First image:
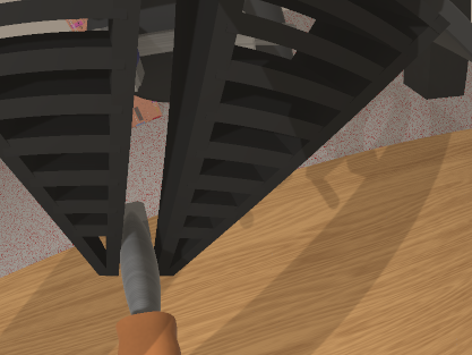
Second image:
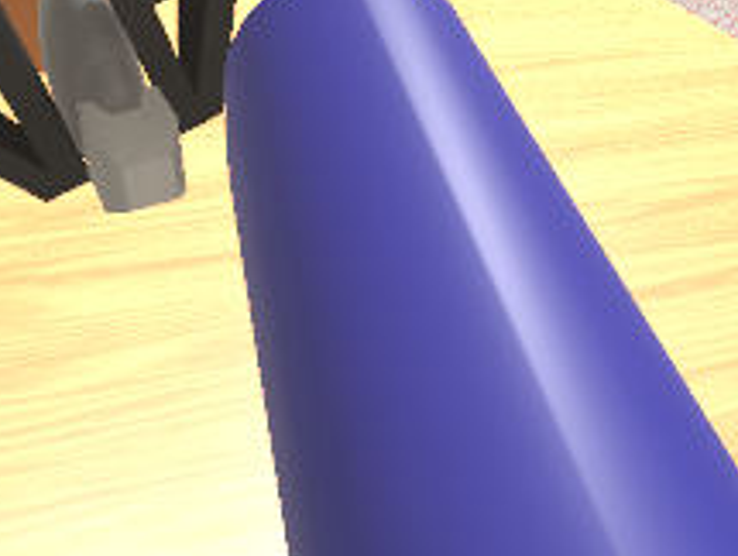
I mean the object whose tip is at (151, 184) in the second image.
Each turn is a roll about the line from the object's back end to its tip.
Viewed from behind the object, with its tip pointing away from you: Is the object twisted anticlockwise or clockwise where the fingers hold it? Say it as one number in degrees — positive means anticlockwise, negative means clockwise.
15.8
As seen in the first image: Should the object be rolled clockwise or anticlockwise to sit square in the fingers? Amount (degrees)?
15.8° clockwise
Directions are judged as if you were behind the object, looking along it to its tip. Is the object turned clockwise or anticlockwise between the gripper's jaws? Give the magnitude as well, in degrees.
15.8° anticlockwise
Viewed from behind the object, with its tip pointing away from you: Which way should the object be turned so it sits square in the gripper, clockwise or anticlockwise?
clockwise
